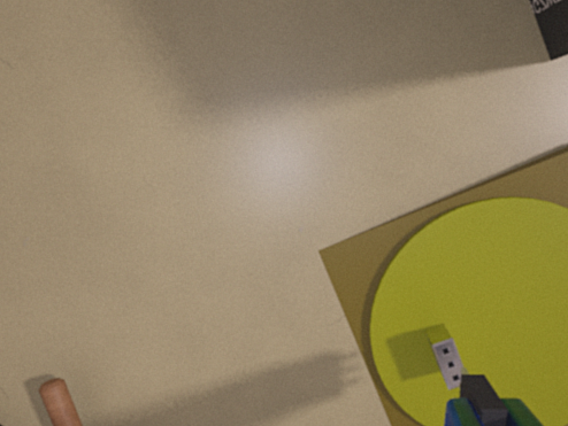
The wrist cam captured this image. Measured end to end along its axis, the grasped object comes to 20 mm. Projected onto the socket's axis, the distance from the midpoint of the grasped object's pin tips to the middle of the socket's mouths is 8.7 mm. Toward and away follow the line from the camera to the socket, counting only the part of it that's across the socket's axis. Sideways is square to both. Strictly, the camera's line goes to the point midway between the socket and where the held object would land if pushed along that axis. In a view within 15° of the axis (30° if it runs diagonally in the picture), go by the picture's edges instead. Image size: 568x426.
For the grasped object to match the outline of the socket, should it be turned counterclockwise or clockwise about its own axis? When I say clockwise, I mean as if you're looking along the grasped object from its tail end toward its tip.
Counterclockwise
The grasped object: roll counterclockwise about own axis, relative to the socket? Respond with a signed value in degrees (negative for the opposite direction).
-22.5
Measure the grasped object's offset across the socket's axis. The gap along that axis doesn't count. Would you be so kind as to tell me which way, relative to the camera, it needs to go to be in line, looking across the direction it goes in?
Toward the camera
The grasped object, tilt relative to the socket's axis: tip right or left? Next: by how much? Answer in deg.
0.3 deg left
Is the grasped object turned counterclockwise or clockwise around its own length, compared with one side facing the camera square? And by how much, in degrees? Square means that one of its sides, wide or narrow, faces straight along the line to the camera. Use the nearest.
29.8 deg clockwise
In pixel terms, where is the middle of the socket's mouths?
(451, 365)
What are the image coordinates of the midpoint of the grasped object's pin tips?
(461, 385)
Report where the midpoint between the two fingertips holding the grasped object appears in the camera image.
(480, 414)
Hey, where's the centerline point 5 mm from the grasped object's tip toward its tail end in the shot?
(467, 396)
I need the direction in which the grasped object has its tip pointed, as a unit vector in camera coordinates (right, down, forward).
[0.02, -0.27, 0.96]
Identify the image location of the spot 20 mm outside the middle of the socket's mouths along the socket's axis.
(475, 409)
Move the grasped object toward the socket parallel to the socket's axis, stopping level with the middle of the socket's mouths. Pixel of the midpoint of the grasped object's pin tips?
(452, 367)
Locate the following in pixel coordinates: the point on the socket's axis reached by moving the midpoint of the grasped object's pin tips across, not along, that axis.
(460, 382)
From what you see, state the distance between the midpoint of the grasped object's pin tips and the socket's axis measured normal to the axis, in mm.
0.7
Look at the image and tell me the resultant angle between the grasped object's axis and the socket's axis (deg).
1.0
